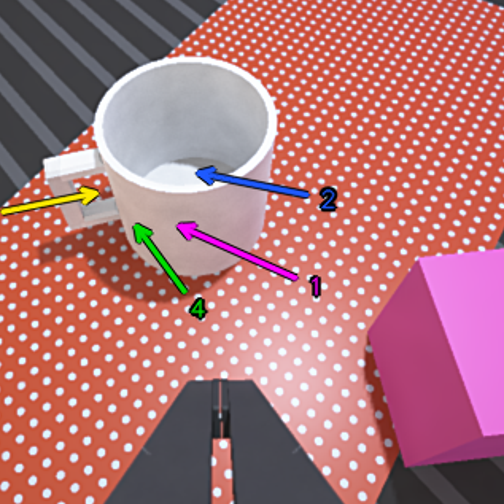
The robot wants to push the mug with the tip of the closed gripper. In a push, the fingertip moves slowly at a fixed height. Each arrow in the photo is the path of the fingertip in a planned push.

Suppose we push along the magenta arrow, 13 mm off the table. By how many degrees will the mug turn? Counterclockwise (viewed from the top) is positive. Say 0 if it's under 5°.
-25
